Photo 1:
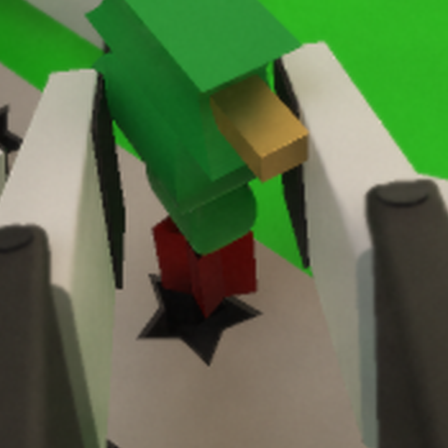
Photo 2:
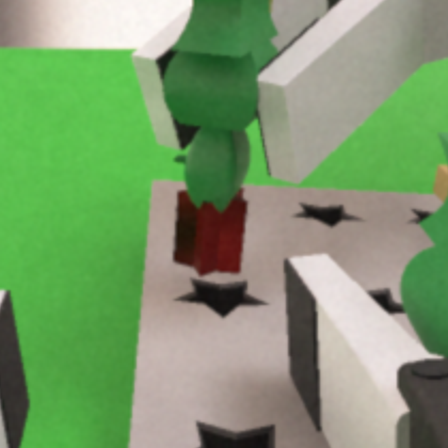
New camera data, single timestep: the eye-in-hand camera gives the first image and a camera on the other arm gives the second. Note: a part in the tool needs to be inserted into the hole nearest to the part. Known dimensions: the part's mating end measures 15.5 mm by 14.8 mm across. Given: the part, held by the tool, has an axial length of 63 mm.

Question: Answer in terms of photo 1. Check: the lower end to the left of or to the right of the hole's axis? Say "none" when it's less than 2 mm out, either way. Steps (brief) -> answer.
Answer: Lower end at [211, 278], hole at [196, 309]
Gap along the axis ≈ 6.9 mm
Pushed straight in, it lands at [214, 301]
Its miss has a component of 19.1 px to the right
Scale that way ≈ 5.9 px/mm
Offset = 19.1 / 5.9 = 3.2 mm
Answer: Right
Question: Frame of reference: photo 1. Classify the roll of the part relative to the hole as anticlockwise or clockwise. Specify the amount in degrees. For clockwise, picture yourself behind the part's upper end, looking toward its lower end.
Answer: 17 degrees clockwise
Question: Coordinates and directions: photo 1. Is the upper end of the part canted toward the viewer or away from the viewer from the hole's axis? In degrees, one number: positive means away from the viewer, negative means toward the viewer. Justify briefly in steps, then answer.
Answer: If it were straight, the part would be seen about 35° from end-on
It's seen about 35° from end-on
Its upper end leans 35 - 35 = 0°
Answer: 0
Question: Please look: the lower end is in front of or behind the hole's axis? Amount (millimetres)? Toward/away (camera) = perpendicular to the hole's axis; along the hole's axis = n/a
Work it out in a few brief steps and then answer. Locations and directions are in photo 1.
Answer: Photo 1: lower end at [211, 278], hole at [196, 309]
Photo 2: lower end at [208, 264], hole at [220, 295]
Let g be the gap along the axis, d the offset away from photo 1's camera, and s the offset to the right in photo 1
s ≈ 3.2 mm
In photo 1 it looks 4.6 mm out along the axis: 0.55 g + 0.83 d - 0.01 s = 4.6
In photo 2 it looks 6.7 mm out along the axis: 0.91 g - 0.34 d + 0.25 s = 6.7
Solving: g = 6.9 mm, d = 1.0 mm
Answer: 1.0 mm behind
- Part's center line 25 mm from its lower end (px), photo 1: [199, 182]
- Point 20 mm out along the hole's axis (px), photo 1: [186, 238]
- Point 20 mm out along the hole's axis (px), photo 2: [228, 211]
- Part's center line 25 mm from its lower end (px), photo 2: [219, 154]
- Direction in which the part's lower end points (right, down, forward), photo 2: [-0.06, 0.89, 0.45]
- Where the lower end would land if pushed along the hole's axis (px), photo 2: [206, 292]
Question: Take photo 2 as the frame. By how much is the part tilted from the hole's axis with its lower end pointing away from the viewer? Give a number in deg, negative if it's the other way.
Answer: 0
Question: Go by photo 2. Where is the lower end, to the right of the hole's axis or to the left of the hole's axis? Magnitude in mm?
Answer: 3.2 mm left
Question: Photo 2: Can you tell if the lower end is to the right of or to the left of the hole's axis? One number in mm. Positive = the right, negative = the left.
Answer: -3.2
